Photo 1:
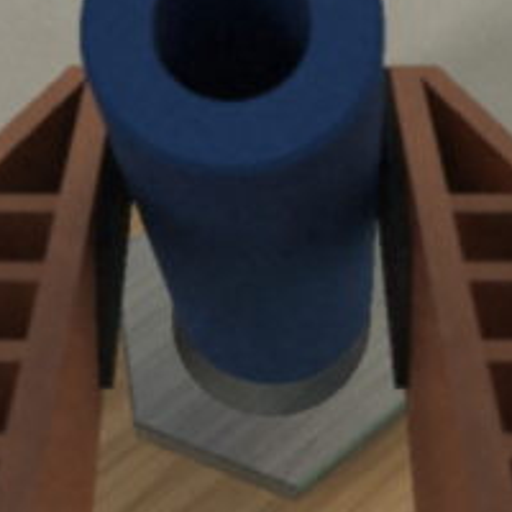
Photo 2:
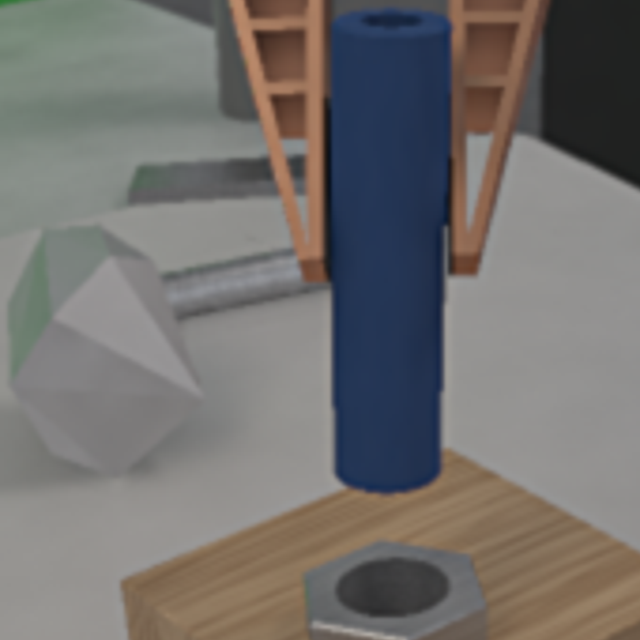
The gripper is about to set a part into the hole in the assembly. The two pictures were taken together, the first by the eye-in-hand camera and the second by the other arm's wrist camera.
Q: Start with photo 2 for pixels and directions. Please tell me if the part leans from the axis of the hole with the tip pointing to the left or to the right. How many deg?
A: left, 2 degrees

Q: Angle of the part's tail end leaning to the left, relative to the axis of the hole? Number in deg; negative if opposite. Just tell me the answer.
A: -2

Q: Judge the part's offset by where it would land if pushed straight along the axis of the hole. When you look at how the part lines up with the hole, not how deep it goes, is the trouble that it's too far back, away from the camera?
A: Yes

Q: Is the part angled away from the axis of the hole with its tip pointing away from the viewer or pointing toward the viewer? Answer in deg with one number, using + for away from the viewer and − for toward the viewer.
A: -1

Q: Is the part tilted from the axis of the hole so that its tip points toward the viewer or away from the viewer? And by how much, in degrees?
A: toward, 1 degree

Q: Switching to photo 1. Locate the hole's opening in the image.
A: (271, 316)

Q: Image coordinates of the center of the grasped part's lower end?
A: (272, 283)

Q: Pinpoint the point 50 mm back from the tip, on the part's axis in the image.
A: (244, 104)

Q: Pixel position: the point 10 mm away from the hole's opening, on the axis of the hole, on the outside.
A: (272, 291)

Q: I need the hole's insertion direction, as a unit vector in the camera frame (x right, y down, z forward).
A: [0.00, 0.34, 0.94]

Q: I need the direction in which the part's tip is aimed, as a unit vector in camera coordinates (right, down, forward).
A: [0.04, 0.33, 0.94]

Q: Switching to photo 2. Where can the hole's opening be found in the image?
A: (392, 587)

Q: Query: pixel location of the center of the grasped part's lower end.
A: (387, 469)

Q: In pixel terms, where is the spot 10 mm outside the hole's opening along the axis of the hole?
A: (389, 527)

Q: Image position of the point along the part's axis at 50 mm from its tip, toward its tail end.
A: (390, 128)

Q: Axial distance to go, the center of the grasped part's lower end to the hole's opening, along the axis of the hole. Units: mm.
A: 18.8 mm

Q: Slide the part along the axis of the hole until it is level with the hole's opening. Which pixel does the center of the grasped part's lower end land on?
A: (392, 582)

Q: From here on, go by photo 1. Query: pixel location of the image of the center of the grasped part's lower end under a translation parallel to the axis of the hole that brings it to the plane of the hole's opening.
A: (271, 331)
